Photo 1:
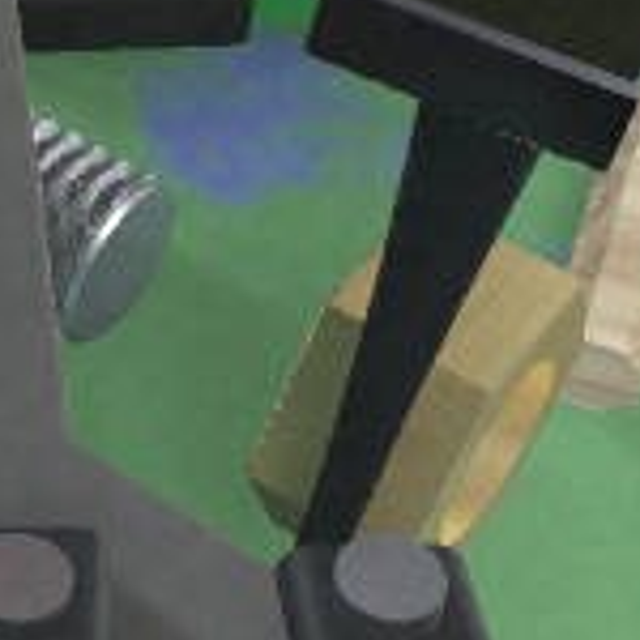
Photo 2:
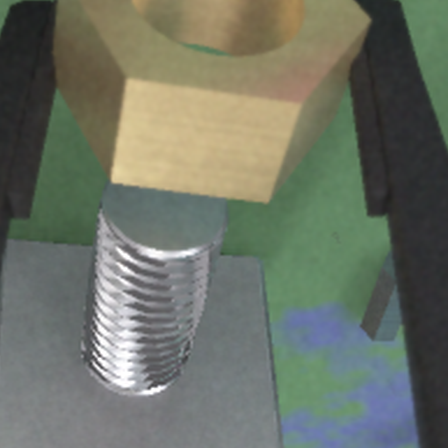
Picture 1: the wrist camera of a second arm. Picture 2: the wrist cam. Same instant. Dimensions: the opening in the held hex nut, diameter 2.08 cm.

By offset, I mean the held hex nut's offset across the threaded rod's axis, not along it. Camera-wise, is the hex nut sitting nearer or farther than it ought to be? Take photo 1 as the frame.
nearer
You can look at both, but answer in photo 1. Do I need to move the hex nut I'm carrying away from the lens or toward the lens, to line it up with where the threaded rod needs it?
I need to move it away from the lens.
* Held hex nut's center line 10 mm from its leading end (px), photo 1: [434, 414]
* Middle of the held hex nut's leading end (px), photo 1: [345, 363]
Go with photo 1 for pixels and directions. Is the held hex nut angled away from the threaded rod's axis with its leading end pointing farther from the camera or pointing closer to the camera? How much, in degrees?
0°
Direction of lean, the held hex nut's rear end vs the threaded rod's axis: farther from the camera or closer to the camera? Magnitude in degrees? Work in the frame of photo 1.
0°
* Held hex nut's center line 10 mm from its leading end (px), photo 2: [207, 40]
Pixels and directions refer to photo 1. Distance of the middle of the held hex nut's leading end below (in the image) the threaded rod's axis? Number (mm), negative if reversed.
-2.6
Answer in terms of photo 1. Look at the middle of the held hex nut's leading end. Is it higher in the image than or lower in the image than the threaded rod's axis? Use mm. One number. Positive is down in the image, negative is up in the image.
-2.6
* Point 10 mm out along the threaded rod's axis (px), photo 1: [203, 311]
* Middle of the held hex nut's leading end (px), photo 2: [194, 98]
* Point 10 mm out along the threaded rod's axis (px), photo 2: [175, 158]
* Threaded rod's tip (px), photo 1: [125, 265]
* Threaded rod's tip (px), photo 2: [165, 202]
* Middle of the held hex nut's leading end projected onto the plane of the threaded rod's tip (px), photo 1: [128, 239]
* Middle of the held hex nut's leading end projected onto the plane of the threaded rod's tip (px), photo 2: [165, 224]
